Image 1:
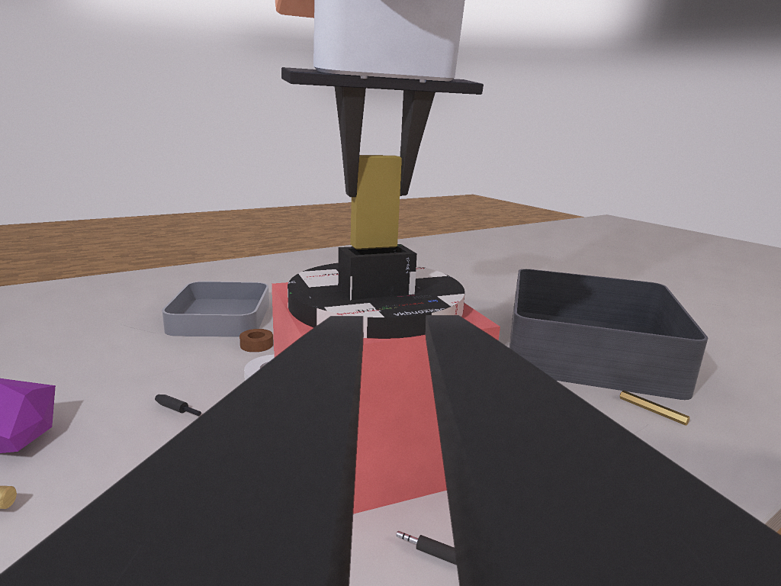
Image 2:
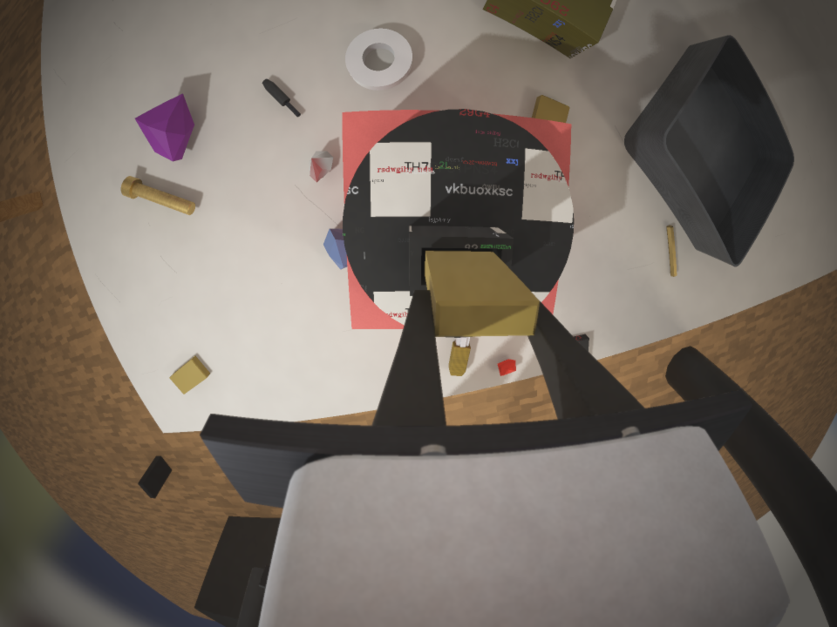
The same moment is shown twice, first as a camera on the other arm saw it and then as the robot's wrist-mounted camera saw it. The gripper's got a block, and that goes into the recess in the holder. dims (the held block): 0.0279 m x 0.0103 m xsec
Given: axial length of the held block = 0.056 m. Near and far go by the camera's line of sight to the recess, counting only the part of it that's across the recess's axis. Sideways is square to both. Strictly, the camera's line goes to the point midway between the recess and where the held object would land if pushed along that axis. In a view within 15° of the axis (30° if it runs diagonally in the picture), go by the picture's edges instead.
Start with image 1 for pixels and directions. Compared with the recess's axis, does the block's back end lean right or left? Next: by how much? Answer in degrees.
0°
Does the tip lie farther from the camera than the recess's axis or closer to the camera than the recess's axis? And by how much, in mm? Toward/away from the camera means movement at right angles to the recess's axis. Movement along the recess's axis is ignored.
Farther, 1.7 mm
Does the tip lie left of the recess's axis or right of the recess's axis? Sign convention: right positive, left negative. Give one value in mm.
-2.2
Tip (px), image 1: [373, 246]
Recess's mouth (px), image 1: [377, 250]
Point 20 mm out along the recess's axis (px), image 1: [378, 219]
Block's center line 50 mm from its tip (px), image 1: [376, 166]
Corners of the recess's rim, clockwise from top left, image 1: [347, 248], [397, 246], [407, 252], [355, 255]
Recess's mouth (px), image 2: [461, 267]
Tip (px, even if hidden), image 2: [458, 262]
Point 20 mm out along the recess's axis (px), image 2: [469, 282]
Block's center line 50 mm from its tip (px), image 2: [484, 311]
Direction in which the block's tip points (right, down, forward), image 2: [-0.01, -0.40, 0.92]
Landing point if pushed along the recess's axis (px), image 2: [458, 261]
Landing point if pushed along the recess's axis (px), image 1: [373, 249]
